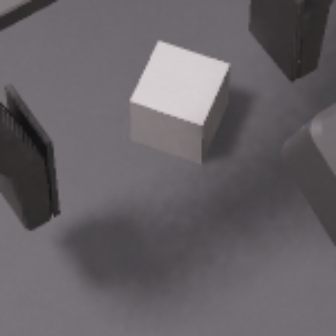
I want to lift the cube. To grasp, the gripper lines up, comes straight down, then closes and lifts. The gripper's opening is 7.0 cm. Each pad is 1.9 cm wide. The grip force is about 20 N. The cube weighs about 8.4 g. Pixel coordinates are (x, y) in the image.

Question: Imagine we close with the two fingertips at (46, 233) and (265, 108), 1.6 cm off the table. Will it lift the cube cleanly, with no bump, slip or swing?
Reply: No.
